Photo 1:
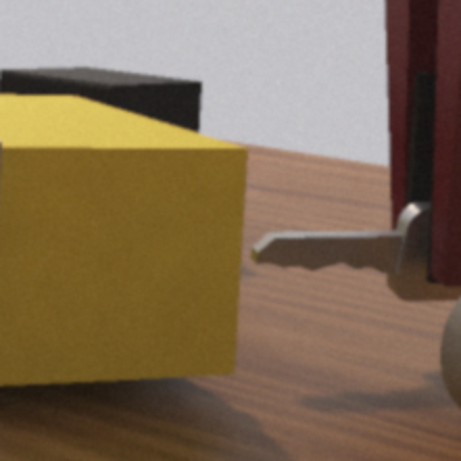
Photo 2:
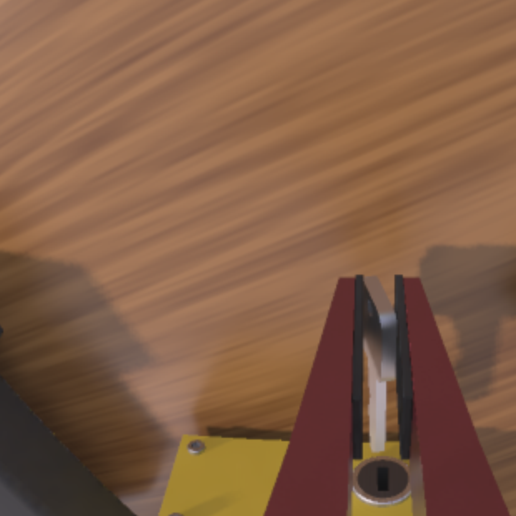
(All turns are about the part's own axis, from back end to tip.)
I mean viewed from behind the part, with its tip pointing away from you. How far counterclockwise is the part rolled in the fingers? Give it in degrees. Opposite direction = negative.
+14.5
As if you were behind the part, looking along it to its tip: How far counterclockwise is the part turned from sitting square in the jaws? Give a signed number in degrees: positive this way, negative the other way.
+14.5
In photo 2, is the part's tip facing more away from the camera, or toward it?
away
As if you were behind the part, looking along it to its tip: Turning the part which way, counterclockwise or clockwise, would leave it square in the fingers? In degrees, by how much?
14.5° clockwise
